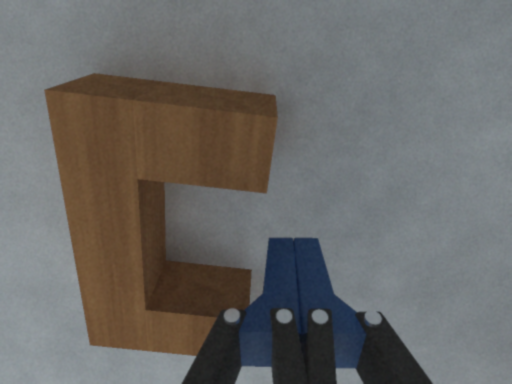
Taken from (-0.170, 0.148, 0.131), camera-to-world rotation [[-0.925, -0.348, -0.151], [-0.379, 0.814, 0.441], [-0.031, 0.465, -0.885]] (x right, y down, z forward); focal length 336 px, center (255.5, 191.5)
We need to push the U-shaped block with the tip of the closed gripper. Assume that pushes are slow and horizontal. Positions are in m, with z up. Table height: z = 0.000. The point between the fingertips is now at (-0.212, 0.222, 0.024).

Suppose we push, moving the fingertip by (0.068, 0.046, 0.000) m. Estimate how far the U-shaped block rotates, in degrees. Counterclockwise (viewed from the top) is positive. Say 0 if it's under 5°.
-16

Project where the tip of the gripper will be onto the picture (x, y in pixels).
(101, 283)

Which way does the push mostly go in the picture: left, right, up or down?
left

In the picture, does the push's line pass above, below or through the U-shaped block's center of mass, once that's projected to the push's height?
Below it
